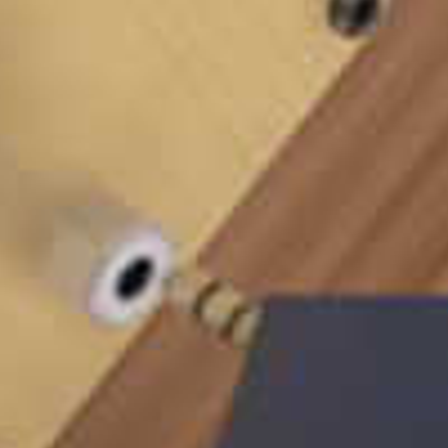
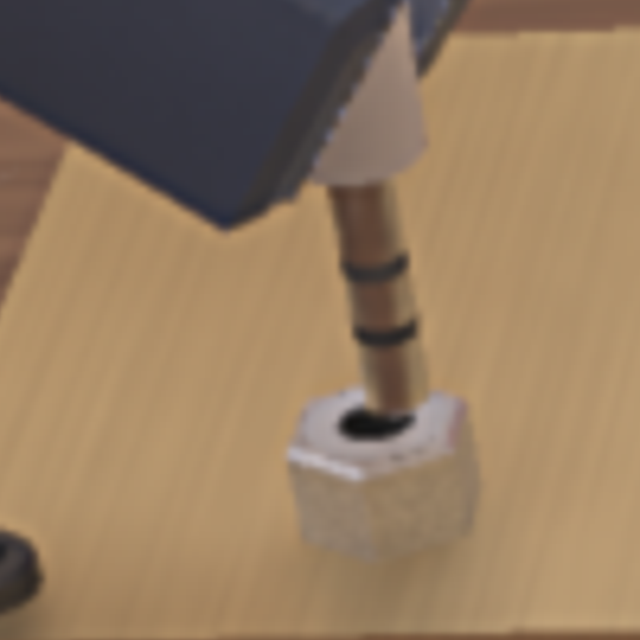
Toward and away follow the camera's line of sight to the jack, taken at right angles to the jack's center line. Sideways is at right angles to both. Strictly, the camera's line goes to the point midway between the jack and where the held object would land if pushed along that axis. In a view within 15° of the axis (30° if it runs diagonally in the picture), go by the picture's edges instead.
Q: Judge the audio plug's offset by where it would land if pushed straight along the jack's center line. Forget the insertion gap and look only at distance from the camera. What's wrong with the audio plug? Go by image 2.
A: Too close to the camera.

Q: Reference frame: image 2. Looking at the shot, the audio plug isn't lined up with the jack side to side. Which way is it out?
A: Right

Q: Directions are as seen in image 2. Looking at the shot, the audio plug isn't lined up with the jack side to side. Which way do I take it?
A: Left

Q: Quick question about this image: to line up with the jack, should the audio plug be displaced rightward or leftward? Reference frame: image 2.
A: It should be displaced leftward.
